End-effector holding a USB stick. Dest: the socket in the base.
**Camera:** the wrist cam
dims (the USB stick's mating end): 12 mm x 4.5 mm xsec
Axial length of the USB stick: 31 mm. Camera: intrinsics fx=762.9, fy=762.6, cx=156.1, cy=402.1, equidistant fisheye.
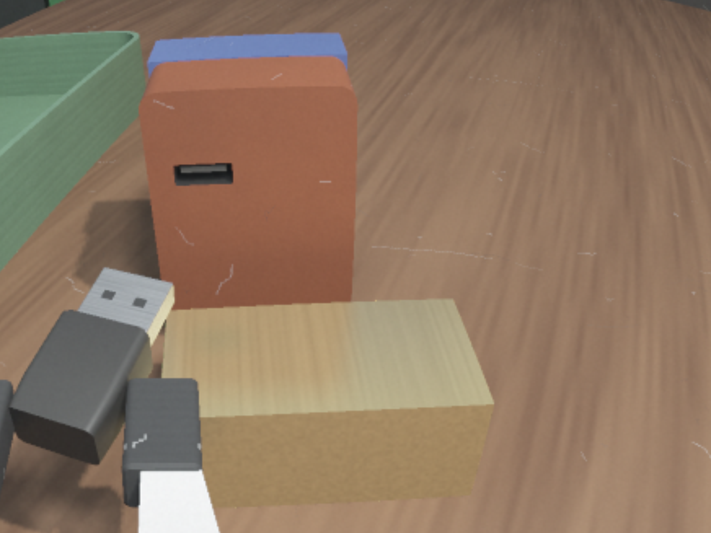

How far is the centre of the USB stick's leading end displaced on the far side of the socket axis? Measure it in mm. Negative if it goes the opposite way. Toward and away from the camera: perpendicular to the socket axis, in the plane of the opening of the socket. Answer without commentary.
-1
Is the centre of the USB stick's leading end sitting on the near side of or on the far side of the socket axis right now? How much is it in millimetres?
Near side, 1 mm
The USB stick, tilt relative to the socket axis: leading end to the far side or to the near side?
Near side
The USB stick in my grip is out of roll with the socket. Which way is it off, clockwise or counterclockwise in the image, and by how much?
Clockwise, by 5°.
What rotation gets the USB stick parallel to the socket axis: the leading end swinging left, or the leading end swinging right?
Left
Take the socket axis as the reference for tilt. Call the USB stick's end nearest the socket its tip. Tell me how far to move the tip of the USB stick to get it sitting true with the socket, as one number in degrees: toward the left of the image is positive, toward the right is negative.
14°
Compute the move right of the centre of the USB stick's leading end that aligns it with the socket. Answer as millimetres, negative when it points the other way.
8
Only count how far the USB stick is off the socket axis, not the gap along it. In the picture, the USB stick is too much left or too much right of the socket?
Too much left
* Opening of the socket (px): (203, 174)
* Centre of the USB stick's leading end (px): (139, 284)
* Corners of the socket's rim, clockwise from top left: (172, 165), (232, 162), (233, 183), (175, 186)
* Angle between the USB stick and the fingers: 27°
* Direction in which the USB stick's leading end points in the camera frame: [0.37, -0.77, 0.53]
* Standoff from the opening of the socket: 46 mm
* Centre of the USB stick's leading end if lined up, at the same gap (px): (186, 298)
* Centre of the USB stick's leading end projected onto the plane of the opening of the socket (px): (167, 163)
